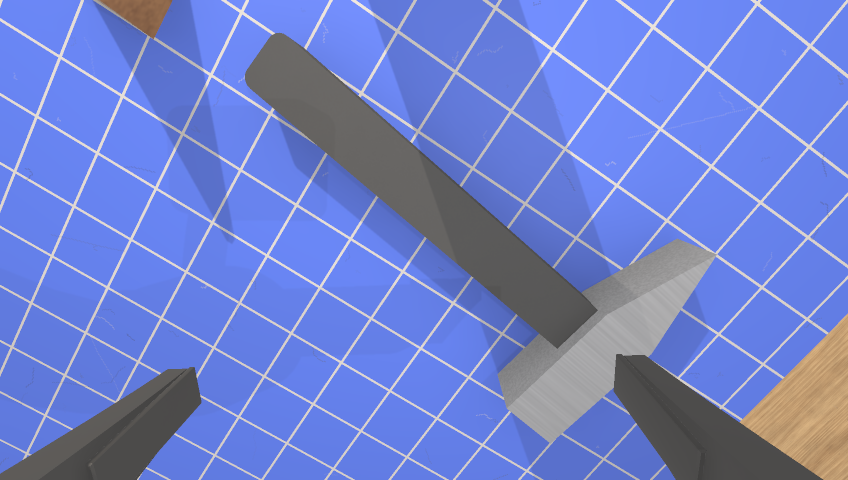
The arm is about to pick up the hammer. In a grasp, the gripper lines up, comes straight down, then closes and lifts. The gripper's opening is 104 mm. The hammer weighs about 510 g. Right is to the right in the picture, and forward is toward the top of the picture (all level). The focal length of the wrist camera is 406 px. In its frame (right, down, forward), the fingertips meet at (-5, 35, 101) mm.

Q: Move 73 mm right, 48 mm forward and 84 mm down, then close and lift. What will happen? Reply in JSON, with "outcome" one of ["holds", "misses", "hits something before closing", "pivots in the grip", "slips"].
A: {"outcome": "hits something before closing"}

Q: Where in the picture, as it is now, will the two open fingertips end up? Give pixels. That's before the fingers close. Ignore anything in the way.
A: (465, 170) and (716, 158)

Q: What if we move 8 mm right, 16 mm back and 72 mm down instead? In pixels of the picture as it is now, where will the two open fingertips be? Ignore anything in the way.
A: (315, 320) and (557, 312)

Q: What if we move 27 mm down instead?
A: (247, 334) and (576, 323)

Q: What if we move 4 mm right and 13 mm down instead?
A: (240, 356) and (609, 345)

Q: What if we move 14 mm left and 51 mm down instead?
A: (238, 305) and (517, 295)

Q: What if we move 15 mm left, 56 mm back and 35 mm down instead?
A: (232, 461) and (514, 455)

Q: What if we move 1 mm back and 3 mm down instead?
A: (206, 381) and (608, 369)

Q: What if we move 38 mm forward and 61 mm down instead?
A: (276, 199) and (554, 187)
